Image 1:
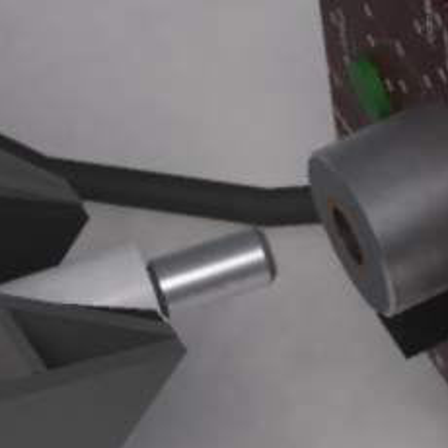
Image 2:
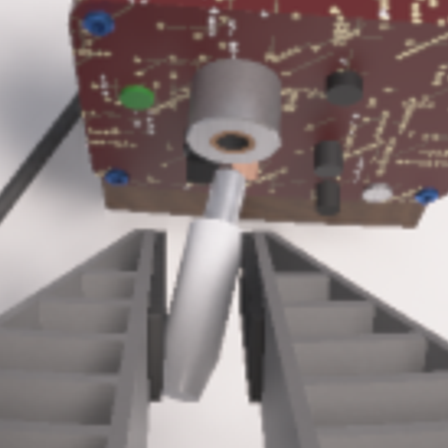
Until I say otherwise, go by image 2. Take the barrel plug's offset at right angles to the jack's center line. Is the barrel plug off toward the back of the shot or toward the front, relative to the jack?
Toward the front
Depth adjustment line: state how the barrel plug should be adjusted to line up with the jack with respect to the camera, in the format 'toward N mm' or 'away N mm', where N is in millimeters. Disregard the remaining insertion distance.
away 2.8 mm
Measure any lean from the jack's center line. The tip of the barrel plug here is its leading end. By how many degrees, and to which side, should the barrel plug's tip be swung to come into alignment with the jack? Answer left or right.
9 degrees, left
